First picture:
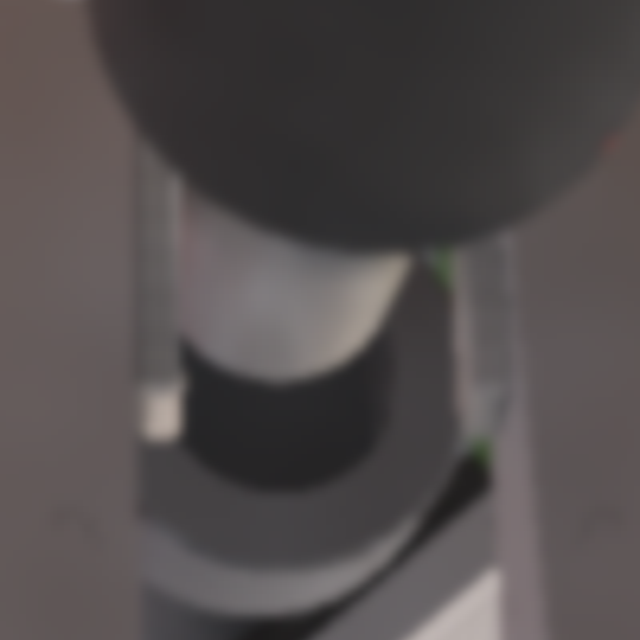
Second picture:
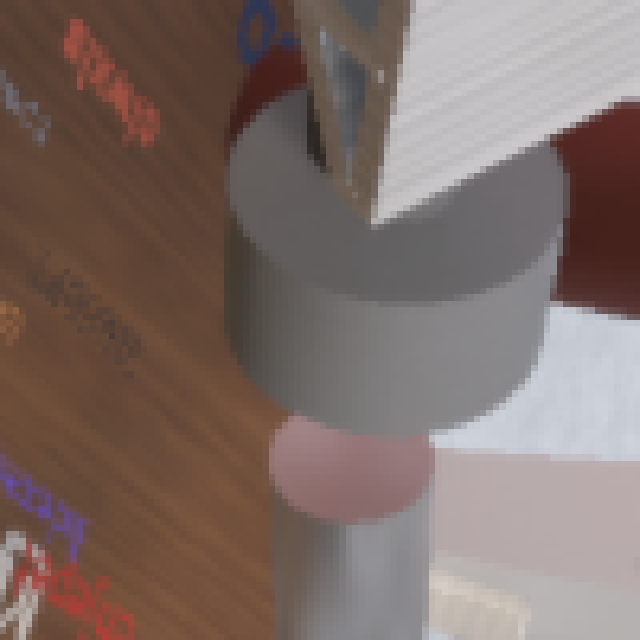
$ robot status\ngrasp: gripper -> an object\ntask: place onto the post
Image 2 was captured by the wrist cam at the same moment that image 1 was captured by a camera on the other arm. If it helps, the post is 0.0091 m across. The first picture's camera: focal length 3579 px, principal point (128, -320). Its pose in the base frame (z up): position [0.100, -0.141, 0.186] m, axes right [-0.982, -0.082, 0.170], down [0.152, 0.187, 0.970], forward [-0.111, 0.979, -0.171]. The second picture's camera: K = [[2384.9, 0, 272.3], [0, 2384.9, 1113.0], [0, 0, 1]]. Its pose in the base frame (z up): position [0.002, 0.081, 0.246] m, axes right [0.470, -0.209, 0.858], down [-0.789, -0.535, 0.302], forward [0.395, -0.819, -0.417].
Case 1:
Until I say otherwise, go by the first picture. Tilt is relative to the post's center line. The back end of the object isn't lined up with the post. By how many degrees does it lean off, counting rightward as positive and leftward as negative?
-3°
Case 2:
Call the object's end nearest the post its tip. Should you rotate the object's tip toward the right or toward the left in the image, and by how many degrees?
Toward the left, 3°
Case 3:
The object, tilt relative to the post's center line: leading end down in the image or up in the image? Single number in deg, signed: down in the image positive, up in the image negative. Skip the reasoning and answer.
-3
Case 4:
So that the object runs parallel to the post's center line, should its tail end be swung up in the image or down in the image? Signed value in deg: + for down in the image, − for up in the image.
-3
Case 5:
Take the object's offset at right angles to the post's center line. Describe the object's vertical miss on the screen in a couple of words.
Too far down
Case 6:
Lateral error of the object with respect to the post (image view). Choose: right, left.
Right
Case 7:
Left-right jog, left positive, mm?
1 mm
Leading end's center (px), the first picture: (276, 371)
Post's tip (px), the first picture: (275, 258)
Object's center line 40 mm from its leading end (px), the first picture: (173, 576)
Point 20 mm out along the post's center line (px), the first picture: (236, 370)
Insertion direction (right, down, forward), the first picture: [0.04, -0.39, -0.92]
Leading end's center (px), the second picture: (383, 323)
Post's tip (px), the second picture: (351, 458)
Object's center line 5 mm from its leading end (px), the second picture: (391, 243)
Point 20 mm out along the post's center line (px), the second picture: (354, 158)
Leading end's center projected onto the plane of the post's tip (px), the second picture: (380, 479)
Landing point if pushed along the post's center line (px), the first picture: (301, 308)
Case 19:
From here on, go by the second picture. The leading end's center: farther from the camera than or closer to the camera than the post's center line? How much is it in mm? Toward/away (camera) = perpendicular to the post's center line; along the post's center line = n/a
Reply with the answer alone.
Closer, 1 mm
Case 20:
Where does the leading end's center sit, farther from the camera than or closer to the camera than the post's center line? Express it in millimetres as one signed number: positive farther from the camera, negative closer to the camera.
-1
